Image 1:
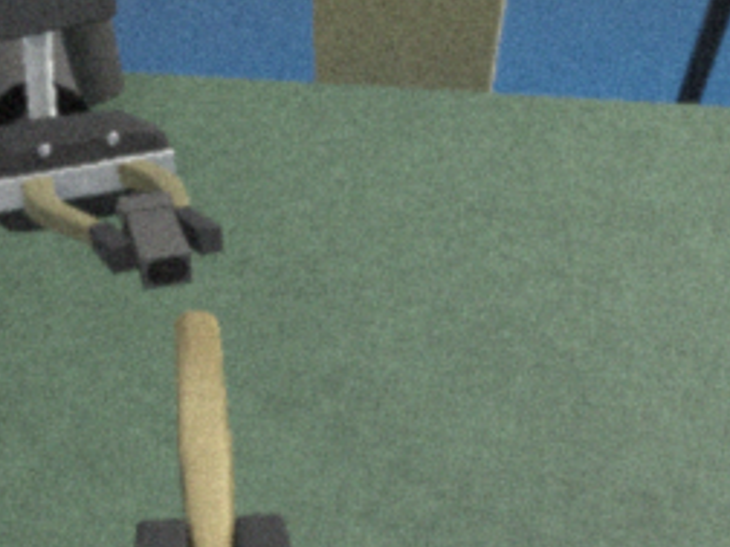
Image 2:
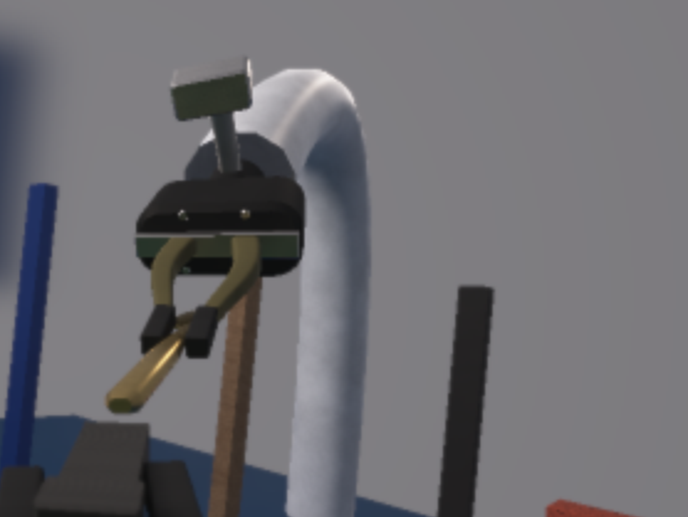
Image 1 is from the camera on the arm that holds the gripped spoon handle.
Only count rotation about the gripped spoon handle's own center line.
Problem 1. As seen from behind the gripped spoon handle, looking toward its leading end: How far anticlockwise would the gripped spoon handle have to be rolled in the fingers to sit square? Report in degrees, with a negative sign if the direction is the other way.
9
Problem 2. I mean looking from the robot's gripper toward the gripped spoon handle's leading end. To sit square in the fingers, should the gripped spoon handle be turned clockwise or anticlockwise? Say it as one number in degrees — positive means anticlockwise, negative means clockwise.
9
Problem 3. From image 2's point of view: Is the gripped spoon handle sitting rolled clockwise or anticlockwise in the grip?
Anticlockwise
